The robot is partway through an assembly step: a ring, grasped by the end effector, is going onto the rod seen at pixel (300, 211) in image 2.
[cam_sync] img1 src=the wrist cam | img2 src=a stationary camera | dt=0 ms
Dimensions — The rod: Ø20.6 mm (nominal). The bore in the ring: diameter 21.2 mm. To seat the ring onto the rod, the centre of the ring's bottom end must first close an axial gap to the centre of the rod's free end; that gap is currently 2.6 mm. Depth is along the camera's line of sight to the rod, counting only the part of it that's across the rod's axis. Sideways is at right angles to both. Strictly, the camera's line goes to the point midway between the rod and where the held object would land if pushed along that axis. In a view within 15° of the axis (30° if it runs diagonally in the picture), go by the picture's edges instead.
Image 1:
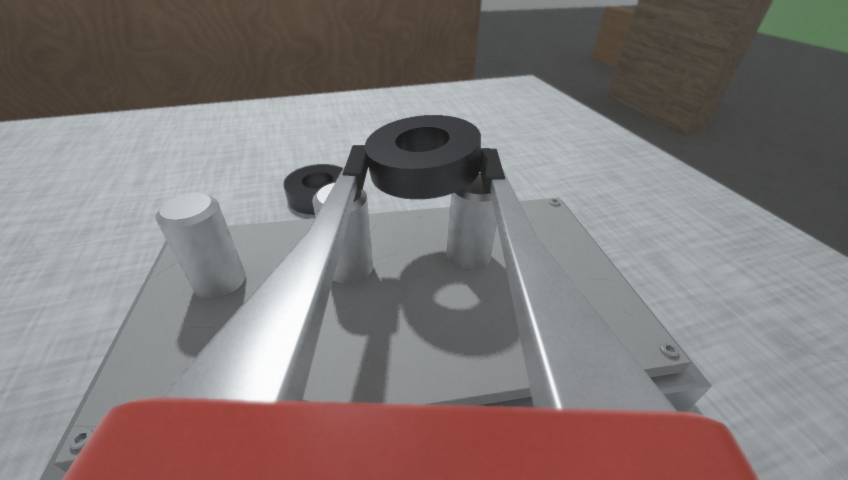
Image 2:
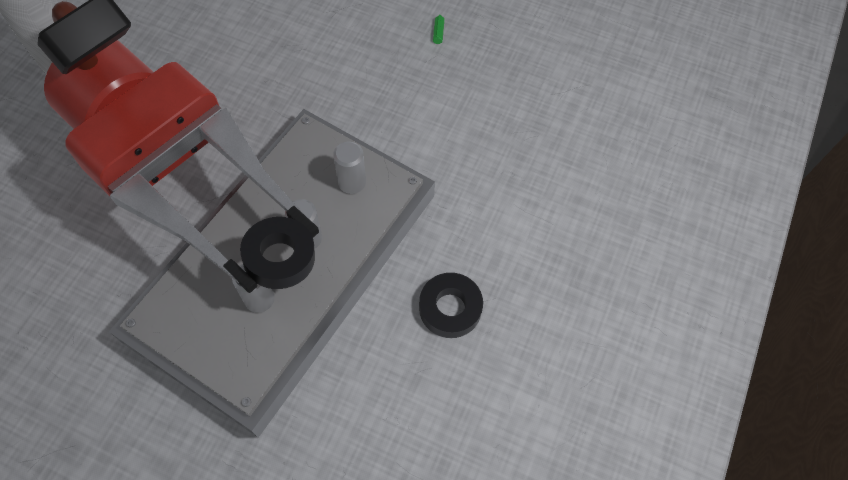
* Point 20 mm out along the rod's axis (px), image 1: (332, 144)
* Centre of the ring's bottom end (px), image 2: (279, 257)
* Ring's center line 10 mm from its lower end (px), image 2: (277, 249)

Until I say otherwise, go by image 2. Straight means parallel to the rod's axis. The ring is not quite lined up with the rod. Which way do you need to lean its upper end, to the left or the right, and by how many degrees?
To the left, 5°

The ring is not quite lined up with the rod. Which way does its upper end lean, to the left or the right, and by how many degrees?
To the right, 5°
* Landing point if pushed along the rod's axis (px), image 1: (425, 174)

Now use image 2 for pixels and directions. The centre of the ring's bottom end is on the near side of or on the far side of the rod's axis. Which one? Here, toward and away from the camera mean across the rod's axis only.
Near side

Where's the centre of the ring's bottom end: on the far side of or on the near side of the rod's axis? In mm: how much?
29.0 mm to the near side
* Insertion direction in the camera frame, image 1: [-0.02, 0.77, 0.64]

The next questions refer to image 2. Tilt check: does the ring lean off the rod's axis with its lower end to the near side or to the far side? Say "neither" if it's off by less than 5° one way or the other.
neither

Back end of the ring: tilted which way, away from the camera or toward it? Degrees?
Away from the camera, 4°
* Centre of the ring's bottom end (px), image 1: (425, 168)
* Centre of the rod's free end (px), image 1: (339, 193)
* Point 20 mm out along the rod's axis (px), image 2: (296, 196)
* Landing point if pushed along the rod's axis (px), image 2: (279, 259)
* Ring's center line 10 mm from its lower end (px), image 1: (423, 145)
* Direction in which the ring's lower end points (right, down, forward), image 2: [-0.08, 0.51, 0.85]

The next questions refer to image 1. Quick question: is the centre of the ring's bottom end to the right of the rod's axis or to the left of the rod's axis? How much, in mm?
34.1 mm right
